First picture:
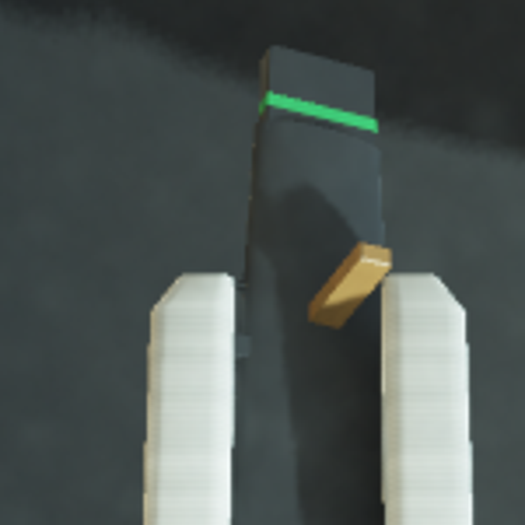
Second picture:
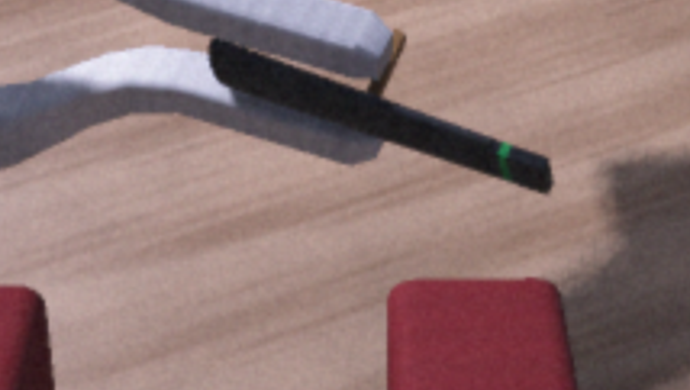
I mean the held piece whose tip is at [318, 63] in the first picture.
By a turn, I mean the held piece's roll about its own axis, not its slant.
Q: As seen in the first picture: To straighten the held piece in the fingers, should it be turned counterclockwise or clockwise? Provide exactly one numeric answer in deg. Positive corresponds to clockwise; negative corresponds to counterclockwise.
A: -22.2
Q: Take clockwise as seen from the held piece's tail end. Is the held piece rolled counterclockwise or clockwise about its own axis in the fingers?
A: clockwise
